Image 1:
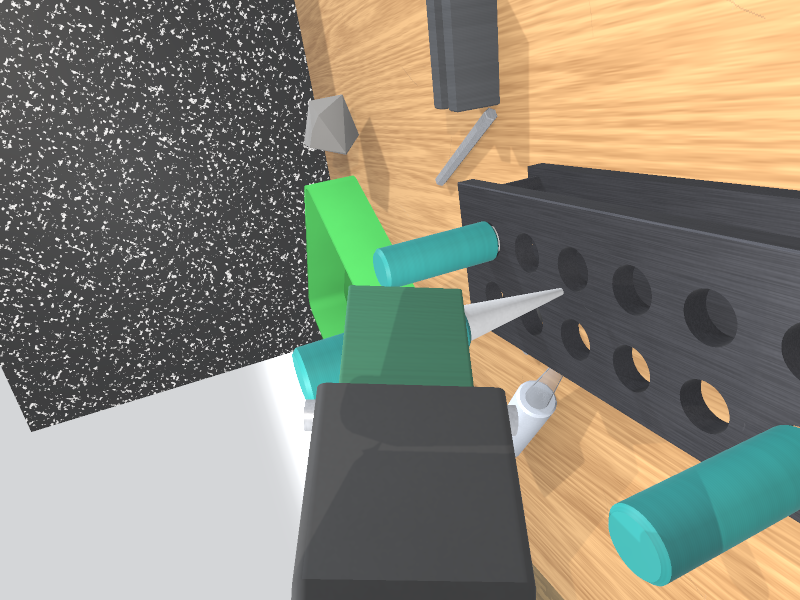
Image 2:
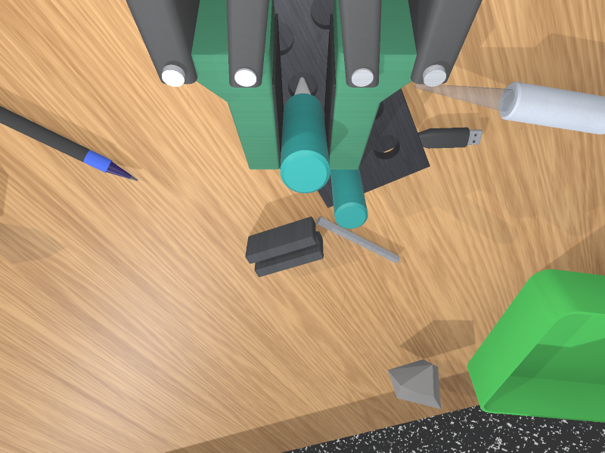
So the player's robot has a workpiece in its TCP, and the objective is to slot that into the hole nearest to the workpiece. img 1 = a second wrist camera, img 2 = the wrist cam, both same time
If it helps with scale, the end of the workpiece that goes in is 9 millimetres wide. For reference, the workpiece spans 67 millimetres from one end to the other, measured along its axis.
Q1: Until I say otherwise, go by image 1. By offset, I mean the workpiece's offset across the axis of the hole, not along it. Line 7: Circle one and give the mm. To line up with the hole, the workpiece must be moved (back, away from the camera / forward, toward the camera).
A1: Back, away from the camera, 4 mm
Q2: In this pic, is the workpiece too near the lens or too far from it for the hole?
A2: Too near
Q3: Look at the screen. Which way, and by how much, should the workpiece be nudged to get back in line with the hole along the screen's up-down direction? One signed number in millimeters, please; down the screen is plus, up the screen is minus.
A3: -4 mm
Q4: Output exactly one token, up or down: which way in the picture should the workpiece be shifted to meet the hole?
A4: up
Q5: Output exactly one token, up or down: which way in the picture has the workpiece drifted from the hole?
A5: down
